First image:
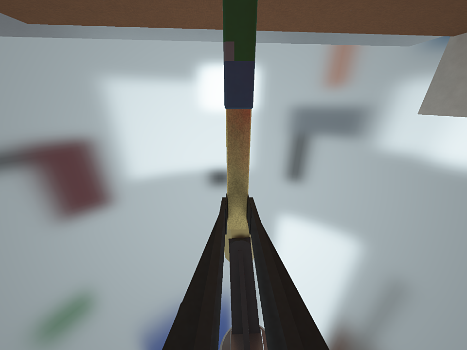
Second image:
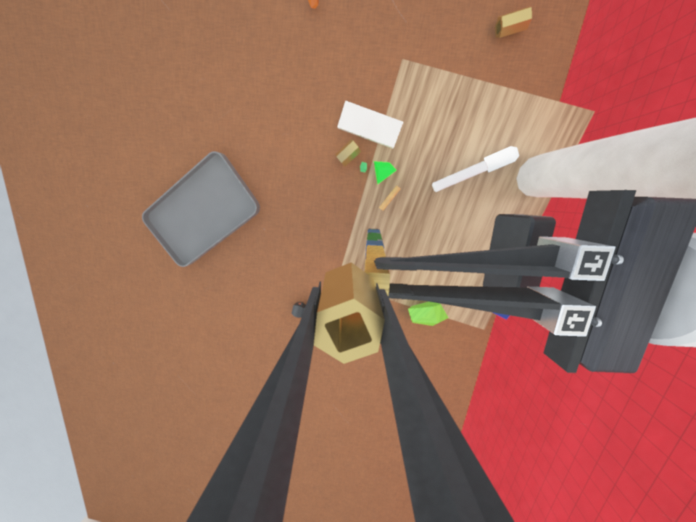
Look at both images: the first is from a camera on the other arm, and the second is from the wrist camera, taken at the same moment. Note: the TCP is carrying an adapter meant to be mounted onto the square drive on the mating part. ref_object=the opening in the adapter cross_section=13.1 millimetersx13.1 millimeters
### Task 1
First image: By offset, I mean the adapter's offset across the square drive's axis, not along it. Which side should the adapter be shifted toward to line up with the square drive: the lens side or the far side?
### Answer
the lens side

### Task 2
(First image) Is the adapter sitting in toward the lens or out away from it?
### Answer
out

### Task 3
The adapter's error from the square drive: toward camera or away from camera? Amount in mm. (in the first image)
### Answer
Away from camera, 13.9 mm.

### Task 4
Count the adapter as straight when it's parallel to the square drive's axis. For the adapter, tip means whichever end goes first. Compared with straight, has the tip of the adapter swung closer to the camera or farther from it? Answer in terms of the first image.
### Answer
farther

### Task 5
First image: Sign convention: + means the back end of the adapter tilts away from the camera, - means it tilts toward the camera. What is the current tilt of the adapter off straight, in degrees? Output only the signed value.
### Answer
-5.8

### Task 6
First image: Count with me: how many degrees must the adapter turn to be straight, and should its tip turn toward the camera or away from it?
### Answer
5.8 degrees, toward the camera.

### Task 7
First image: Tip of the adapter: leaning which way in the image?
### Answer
Left
